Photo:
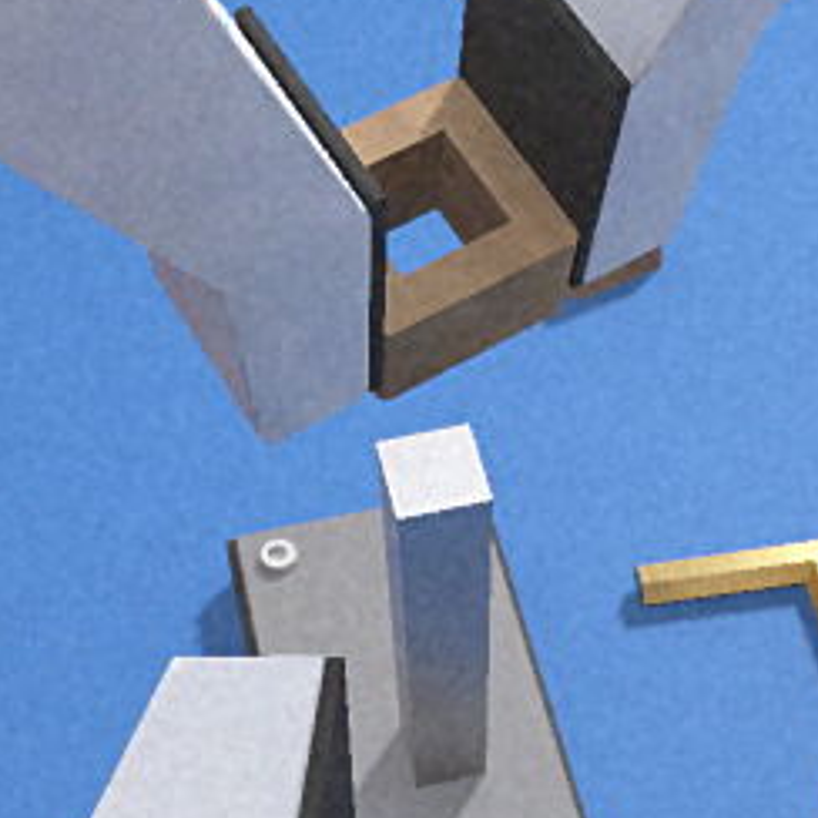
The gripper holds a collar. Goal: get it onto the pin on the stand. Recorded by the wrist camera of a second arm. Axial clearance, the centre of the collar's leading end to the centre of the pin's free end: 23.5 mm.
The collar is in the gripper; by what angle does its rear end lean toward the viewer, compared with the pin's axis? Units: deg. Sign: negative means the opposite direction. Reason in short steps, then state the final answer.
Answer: Leading end at (417, 277)
10 mm back along its center line: (422, 205)
If it were straight, that would be at (414, 188)
The difference has a component of 15.9 px toward the viewer
At about 9.11 px/mm, that's 15.9 / 9.11 = 1.7 mm
Its rear end leans asin(1.7 / 10) = 10° that way, so its leading end points away from the viewer
Final answer: 10
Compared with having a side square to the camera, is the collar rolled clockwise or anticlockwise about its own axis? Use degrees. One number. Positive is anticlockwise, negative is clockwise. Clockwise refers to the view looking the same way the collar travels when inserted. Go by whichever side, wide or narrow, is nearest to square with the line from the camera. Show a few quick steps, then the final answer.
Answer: Across its leading end, its midline runs from (325, 323) to (507, 232)
Square to the camera, that would run from (310, 268) to (524, 286)
So it's rolled about 35° anticlockwise
Final answer: 35
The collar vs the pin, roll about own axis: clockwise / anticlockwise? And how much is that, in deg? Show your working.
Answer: Across its leading end, its midline runs from (325, 323) to (507, 232)
Matched to the pin, that would run from (312, 294) to (520, 260)
So it's rolled about 19° anticlockwise
Final answer: 19 degrees anticlockwise
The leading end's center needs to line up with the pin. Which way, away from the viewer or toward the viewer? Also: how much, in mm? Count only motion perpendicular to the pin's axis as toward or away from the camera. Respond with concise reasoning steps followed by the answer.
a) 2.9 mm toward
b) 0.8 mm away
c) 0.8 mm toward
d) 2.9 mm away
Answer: Leading end at (417, 277), pin at (433, 470)
Gap along the axis ≈ 23.5 mm
Pushed straight on, it lands at (424, 447)
Its miss has a component of 23.8 px away from the viewer
Scale that way ≈ 8.31 px/mm
Offset = 23.8 / 8.31 = 2.9 mm
Final answer: a
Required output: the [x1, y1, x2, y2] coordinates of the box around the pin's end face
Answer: [376, 424, 492, 518]
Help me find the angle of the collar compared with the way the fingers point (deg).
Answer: 0
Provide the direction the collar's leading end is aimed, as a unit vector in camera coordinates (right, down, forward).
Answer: [-0.07, 0.37, 0.93]
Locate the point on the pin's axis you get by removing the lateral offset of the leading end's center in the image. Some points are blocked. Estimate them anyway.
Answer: (427, 302)
